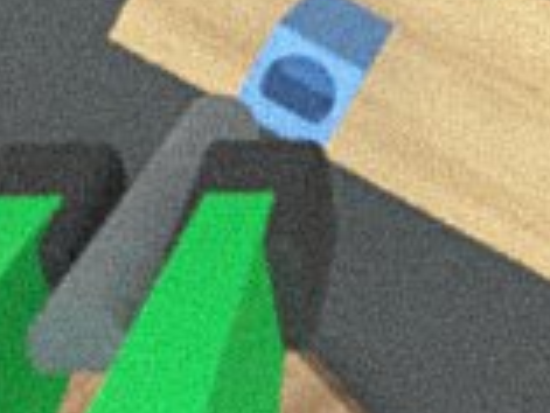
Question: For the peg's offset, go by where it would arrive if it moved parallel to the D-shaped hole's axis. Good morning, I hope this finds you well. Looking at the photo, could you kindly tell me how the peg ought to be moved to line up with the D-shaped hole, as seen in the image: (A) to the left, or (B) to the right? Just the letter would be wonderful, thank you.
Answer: B
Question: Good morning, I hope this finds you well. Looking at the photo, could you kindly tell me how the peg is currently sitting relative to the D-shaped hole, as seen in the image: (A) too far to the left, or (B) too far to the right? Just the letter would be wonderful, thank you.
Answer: A
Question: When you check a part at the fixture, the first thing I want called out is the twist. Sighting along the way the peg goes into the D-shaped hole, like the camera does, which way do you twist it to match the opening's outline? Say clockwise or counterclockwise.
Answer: clockwise
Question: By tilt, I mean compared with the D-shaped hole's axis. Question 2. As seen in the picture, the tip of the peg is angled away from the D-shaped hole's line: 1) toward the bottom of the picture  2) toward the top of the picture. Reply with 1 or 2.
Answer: 2
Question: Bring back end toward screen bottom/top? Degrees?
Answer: Toward screen top, 7.1°
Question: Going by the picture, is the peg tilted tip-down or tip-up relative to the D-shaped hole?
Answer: tip-up
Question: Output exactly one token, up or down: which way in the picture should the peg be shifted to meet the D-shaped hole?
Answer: up
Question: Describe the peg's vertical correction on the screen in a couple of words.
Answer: Move it up
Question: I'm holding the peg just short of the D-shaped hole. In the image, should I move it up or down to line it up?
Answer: up
